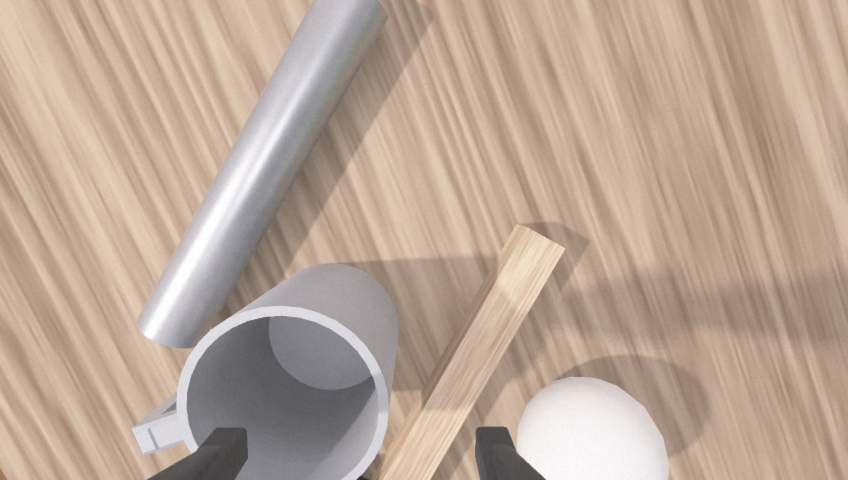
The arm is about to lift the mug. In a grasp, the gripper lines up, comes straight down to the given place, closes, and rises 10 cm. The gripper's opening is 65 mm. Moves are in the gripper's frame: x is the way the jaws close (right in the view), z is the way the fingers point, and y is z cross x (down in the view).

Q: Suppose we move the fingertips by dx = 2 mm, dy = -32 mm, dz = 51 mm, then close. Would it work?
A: No.

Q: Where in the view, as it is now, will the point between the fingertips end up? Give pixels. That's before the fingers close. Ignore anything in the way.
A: (382, 292)
